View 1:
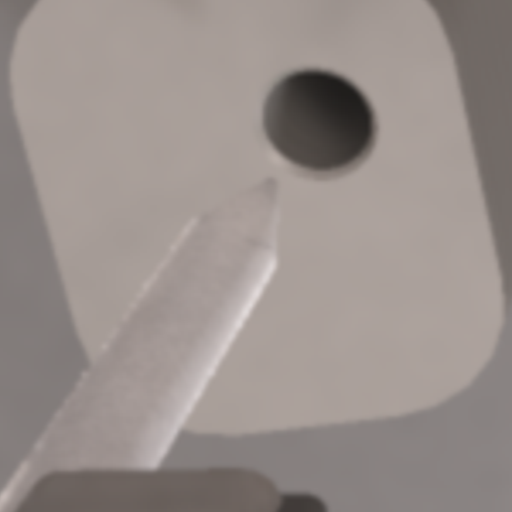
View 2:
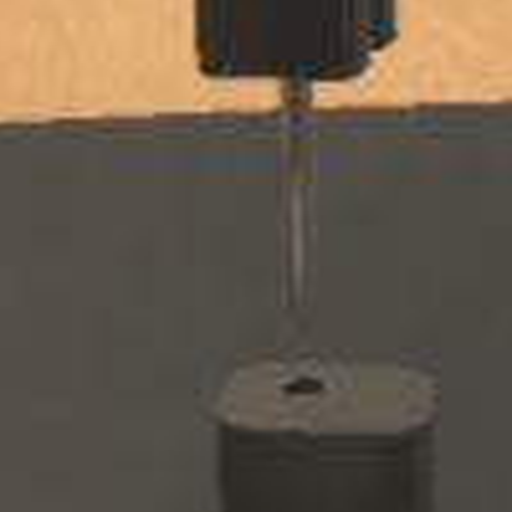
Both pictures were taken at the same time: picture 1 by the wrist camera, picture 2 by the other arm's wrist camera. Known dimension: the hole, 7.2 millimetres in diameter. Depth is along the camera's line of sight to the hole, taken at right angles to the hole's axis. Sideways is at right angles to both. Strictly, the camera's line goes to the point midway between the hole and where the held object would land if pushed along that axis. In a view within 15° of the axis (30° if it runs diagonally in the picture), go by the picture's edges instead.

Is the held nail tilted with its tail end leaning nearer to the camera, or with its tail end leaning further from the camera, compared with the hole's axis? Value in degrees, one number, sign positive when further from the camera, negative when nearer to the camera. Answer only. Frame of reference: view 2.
0.0
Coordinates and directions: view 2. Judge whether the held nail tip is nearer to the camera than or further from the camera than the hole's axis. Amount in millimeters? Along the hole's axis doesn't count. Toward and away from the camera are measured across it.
0 mm
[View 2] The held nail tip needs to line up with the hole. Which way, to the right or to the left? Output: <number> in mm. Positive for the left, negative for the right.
0
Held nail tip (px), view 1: [271, 183]
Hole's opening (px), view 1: [315, 123]
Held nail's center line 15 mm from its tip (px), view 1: [188, 313]
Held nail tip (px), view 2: [298, 333]
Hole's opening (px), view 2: [301, 385]
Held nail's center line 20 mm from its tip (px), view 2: [297, 217]
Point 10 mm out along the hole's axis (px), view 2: [301, 328]
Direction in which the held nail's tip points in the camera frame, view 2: [0.00, 0.92, 0.39]
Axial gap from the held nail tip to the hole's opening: 9 mm
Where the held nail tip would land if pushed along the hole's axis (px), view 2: [299, 385]
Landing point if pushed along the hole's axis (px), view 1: [314, 118]
